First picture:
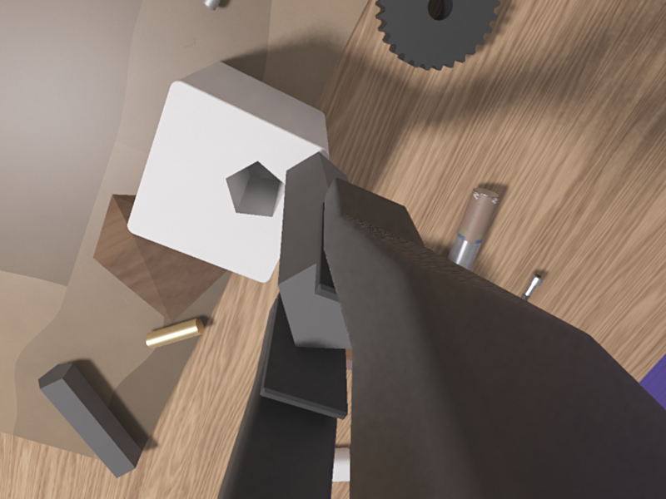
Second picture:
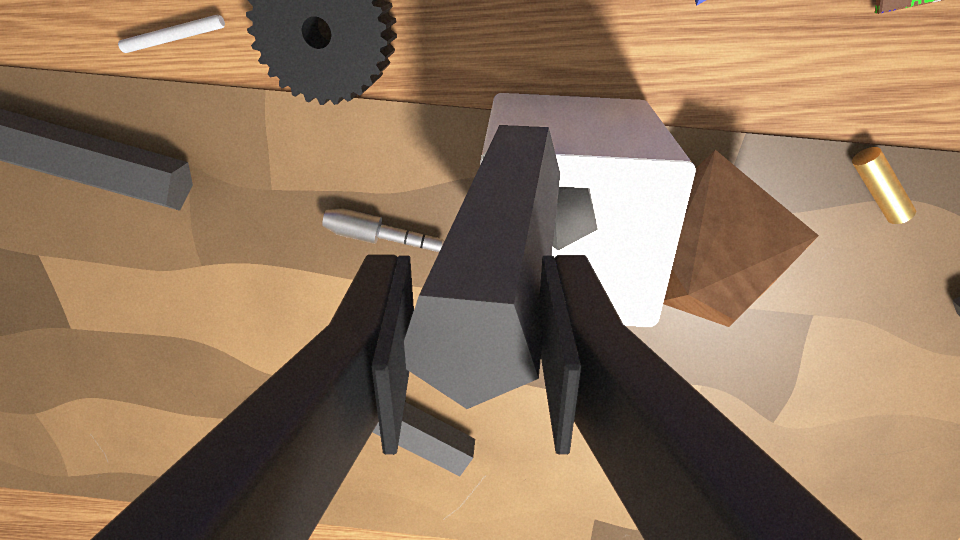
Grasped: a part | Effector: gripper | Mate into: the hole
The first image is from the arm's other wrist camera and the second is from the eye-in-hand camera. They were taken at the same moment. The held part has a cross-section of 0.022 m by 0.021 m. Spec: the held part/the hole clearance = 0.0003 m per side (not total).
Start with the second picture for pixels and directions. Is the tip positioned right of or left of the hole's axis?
left
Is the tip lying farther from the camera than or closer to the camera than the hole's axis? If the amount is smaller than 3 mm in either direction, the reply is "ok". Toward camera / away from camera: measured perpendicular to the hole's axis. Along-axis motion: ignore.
closer
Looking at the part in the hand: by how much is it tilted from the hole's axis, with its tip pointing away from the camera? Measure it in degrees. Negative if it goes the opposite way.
+1
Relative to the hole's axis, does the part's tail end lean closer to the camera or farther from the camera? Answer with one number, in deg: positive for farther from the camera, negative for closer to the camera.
-1
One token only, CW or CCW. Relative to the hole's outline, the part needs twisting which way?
CW
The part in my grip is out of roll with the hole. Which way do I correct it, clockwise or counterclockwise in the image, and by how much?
Clockwise, by 2°.
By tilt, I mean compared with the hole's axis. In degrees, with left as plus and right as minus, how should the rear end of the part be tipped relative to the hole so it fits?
-5°
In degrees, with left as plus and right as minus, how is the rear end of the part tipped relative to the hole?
+5°
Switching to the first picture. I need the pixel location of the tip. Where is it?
[315, 182]
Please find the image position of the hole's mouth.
[255, 191]
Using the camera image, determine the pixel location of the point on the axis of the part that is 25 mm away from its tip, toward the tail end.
[319, 203]
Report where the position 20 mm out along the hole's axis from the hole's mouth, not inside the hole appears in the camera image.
[248, 212]
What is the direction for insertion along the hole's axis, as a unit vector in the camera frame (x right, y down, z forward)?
[-0.04, -0.46, 0.89]
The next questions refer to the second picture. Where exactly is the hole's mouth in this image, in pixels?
[562, 216]
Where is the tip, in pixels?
[522, 158]
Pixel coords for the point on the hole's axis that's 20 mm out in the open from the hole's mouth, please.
[566, 247]
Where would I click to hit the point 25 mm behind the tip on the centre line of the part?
[512, 192]
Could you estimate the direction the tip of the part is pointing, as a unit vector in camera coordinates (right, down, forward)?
[0.16, -0.50, 0.85]
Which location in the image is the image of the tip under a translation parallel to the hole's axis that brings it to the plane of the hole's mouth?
[522, 155]
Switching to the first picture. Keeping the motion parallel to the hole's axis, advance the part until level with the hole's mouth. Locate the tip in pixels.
[315, 180]
